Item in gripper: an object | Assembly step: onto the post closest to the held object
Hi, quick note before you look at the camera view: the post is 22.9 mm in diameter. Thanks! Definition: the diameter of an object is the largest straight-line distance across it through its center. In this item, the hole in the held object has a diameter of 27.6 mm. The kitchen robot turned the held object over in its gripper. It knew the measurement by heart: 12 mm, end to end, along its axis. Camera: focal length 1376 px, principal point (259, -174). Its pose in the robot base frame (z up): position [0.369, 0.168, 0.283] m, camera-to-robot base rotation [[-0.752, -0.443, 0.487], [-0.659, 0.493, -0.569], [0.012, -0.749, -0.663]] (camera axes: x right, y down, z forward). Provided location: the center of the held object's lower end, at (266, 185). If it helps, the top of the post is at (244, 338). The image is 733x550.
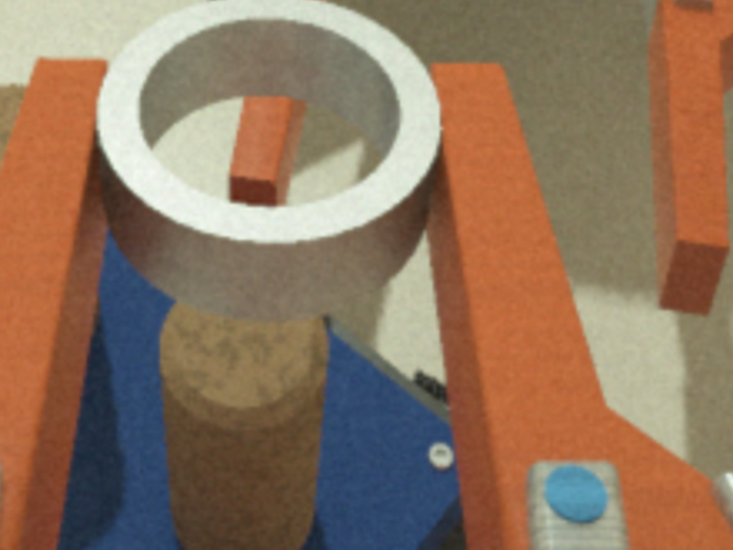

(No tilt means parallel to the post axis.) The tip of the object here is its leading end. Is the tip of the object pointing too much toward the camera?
Yes
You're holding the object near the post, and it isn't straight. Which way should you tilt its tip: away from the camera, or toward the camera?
away
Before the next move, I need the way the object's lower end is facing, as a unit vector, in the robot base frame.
[-0.09, 0.12, -0.99]
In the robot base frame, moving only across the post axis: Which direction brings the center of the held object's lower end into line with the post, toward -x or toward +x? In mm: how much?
+x, 5.3 mm
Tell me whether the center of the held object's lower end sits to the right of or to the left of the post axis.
right
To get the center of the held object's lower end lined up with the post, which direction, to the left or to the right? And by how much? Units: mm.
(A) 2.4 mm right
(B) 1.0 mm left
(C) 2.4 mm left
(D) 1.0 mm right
C
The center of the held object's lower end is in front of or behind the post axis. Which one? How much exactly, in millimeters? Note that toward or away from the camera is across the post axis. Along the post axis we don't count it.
in front, 5.4 mm
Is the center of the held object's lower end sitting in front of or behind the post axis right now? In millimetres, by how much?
in front, 5.4 mm
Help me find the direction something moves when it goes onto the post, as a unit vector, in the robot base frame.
[0.00, 0.00, -1.00]
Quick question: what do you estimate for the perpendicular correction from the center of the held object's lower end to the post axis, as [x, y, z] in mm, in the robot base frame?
[5.3, -2.6, 0.0]
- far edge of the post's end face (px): (245, 275)
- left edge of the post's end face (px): (173, 337)
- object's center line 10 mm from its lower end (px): (268, 119)
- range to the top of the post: 19.7 cm
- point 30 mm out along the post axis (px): (245, 212)
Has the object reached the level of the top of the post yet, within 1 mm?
no
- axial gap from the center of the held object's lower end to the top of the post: 43.8 mm
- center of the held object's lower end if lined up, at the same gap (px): (245, 143)
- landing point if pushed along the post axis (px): (261, 378)
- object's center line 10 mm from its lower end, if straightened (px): (267, 130)
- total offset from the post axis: 5.9 mm
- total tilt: 8°
